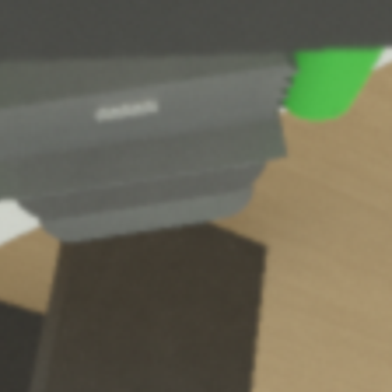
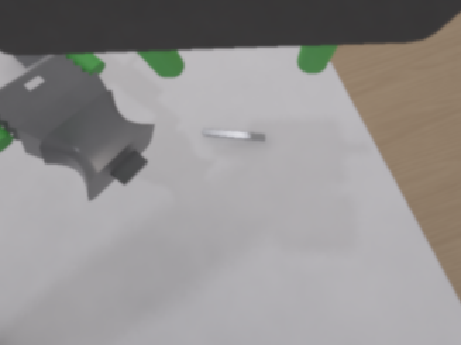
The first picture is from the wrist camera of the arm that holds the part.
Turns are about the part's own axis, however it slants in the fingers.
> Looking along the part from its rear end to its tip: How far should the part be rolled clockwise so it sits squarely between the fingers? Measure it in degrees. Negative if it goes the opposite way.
7.1
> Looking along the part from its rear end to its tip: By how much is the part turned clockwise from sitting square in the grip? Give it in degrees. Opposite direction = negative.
-7.1
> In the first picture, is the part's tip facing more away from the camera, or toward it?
away
